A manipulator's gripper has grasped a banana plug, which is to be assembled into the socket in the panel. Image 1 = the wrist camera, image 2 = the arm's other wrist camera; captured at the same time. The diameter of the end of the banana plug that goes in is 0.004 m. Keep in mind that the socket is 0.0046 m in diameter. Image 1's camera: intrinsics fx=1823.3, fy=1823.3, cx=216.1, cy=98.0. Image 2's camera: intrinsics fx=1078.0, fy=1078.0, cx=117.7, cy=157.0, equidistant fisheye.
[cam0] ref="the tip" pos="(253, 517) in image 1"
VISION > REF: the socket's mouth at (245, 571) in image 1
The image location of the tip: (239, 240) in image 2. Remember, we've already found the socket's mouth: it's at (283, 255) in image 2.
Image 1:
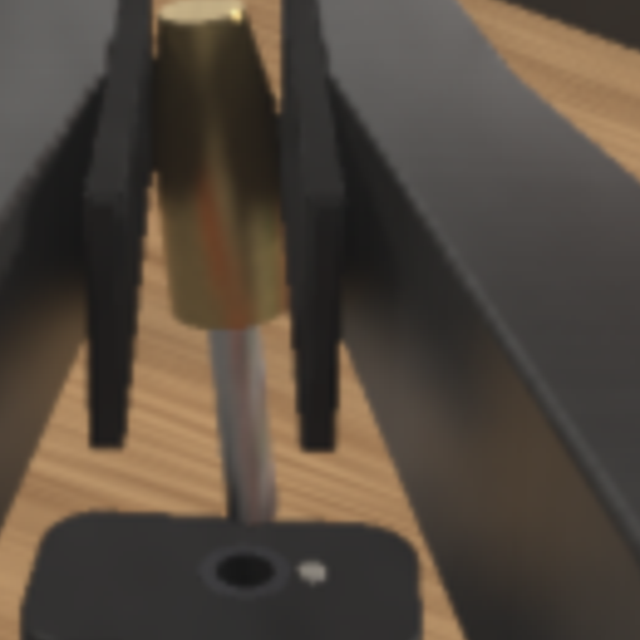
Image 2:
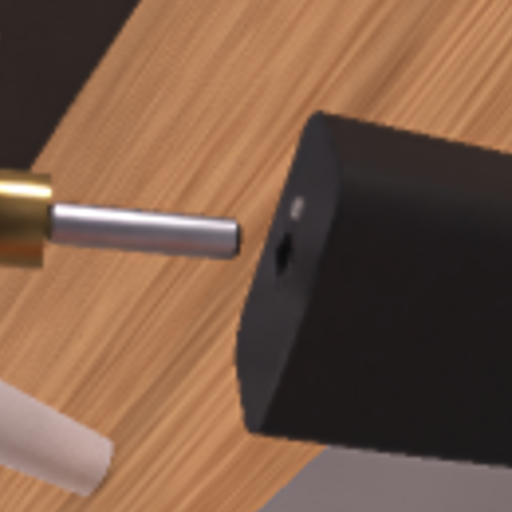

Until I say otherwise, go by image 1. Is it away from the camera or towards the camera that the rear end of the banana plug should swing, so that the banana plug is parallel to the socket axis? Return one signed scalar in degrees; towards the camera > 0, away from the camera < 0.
-0.4
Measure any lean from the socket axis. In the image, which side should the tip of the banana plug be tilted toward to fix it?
Left
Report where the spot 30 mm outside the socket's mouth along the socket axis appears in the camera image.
(251, 206)
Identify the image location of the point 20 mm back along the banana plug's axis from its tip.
(228, 277)
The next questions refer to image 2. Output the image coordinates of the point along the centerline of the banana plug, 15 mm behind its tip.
(79, 225)
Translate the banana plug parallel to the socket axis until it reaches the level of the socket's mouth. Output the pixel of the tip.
(285, 248)
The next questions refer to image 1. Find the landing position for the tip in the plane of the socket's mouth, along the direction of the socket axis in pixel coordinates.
(252, 569)
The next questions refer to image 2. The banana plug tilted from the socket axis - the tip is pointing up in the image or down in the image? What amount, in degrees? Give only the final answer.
5.5° up
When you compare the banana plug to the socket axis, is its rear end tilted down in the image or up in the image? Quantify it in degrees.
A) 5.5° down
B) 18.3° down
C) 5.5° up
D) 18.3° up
A
